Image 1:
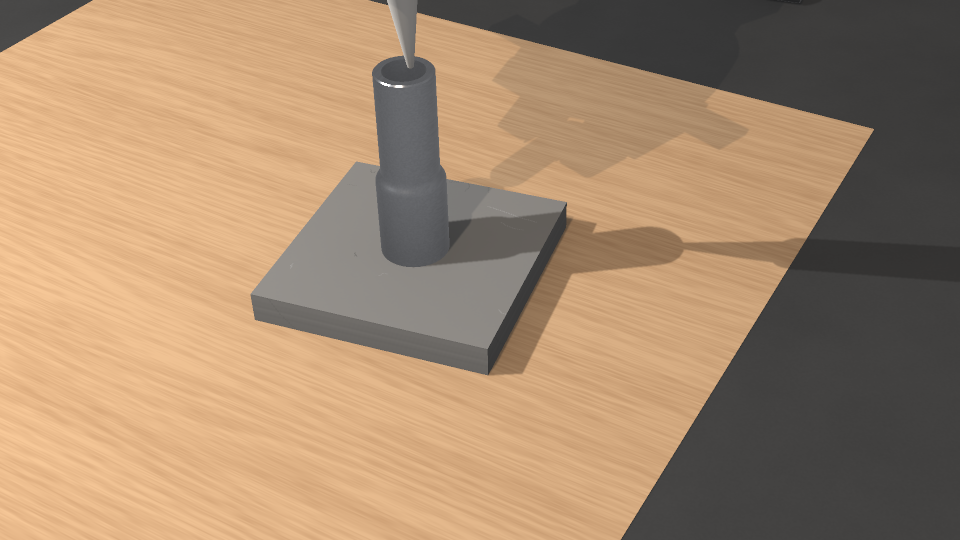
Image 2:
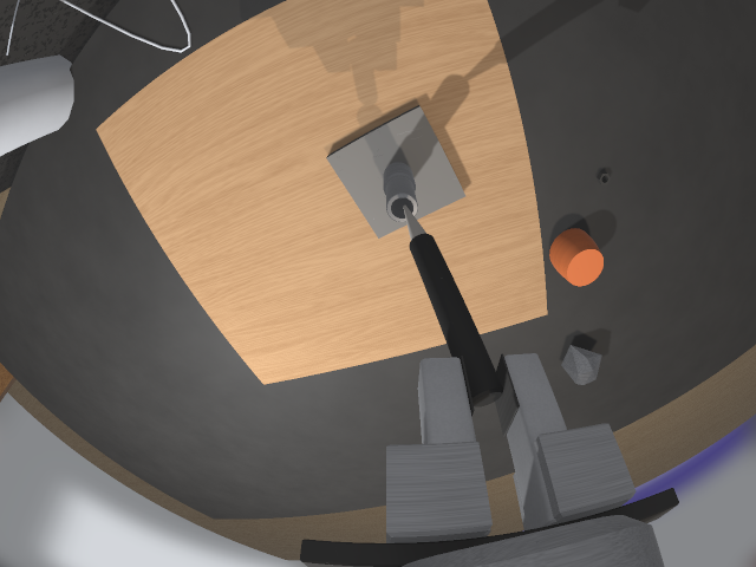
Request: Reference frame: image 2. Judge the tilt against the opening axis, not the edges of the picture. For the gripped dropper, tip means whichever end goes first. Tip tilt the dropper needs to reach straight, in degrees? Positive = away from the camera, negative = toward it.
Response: +14°
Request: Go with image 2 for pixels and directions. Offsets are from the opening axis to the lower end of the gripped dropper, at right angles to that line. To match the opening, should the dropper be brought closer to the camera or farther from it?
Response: Farther
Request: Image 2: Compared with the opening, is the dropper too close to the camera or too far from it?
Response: Too close
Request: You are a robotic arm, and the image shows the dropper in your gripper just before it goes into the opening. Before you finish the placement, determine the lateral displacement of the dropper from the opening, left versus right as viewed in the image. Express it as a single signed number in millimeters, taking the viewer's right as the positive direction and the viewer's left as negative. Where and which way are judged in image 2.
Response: +1.4 mm
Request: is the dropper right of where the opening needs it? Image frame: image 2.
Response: yes
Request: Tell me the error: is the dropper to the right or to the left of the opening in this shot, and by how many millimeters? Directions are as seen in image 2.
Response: To the right, 1.4 millimeters
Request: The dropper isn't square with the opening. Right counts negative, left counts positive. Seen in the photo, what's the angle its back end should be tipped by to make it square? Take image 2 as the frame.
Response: 10°
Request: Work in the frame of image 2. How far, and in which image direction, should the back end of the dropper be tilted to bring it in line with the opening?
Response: 10° to the left
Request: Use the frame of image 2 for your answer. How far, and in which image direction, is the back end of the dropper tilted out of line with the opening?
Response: 10° to the right
